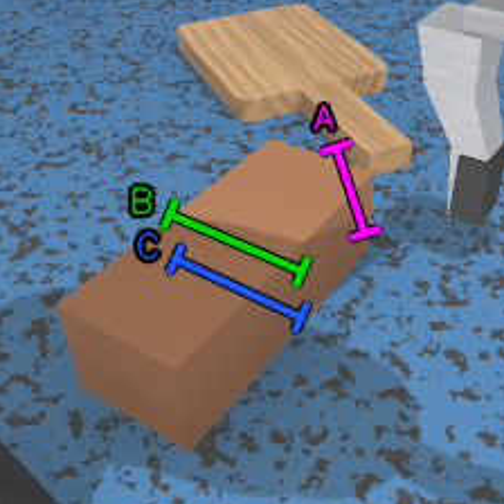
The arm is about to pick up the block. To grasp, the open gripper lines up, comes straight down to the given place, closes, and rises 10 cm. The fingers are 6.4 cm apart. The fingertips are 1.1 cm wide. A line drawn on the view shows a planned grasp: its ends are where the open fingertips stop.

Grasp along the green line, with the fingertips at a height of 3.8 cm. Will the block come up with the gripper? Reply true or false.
true
